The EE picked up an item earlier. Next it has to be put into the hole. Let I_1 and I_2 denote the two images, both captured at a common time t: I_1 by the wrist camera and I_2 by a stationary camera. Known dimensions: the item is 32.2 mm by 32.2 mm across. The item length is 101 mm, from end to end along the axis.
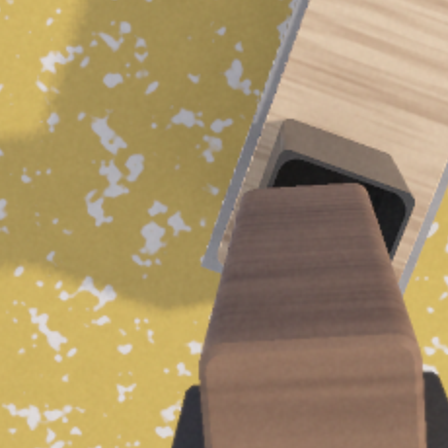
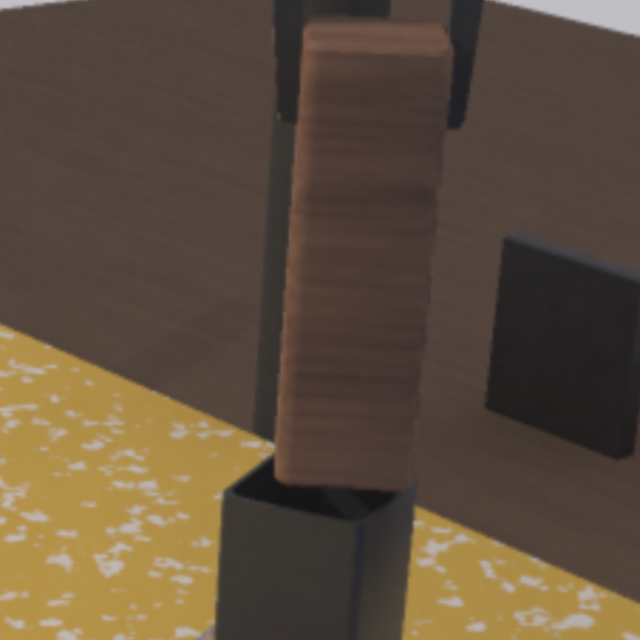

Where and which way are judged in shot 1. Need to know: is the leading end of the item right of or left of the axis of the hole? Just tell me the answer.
Left

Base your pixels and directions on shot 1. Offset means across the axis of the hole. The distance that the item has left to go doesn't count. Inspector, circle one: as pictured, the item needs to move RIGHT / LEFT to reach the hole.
Right

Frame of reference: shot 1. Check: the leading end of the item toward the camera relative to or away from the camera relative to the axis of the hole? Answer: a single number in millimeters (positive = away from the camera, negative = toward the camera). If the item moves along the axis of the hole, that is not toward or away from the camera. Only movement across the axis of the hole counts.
1

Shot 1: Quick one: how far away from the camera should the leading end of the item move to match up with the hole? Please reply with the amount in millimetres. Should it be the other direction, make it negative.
-1

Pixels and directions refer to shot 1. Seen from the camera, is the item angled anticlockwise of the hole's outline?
Yes

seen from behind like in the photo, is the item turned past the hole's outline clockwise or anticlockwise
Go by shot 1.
anticlockwise
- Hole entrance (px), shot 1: (324, 237)
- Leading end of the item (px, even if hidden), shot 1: (307, 246)
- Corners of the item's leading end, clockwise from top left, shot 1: (244, 193), (362, 186), (369, 299), (253, 306)
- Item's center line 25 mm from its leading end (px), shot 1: (308, 278)
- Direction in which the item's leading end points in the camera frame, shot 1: [0.03, -0.16, 0.99]
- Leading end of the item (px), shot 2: (342, 465)
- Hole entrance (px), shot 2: (321, 485)
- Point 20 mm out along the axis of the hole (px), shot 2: (327, 405)
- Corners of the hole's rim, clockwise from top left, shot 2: (225, 493), (284, 449), (414, 476), (360, 523)
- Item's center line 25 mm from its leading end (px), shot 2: (350, 365)
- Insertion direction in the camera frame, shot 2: [-0.04, 0.87, 0.50]
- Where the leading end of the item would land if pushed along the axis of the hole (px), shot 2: (340, 485)
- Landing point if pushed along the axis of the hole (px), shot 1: (307, 241)

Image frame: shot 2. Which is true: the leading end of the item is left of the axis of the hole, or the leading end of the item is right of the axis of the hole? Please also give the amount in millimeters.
5 mm right

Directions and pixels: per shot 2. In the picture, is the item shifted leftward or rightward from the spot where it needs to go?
It's shifted rightward.
